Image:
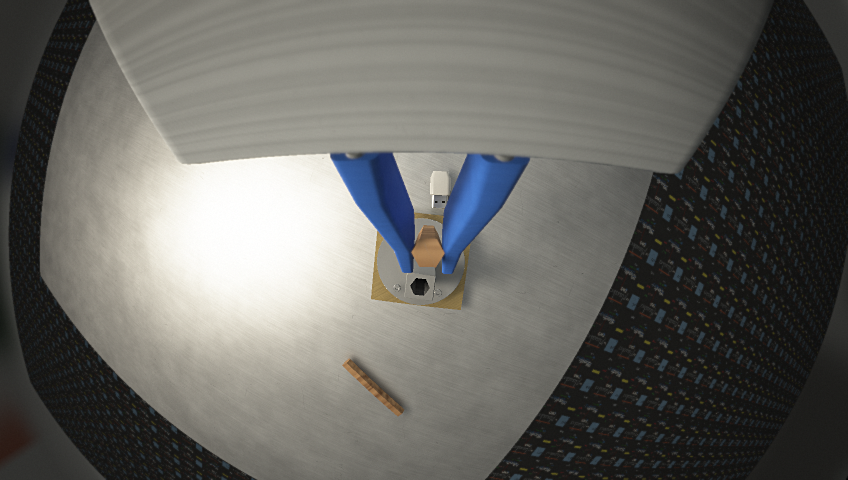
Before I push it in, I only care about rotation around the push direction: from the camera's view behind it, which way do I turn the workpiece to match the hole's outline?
Clockwise
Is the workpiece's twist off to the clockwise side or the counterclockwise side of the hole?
counterclockwise
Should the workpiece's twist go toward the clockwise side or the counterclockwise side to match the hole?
clockwise
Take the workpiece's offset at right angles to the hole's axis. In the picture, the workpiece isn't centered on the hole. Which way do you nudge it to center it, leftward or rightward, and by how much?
Leftward, 5.8 mm
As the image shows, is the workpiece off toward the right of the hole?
Yes
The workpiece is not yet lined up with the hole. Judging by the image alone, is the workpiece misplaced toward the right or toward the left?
Toward the right
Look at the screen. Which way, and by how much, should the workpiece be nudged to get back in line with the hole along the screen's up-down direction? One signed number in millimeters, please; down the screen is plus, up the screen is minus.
+39.5 mm
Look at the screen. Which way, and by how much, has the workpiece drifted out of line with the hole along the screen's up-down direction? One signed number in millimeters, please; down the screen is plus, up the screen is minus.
-39.5 mm
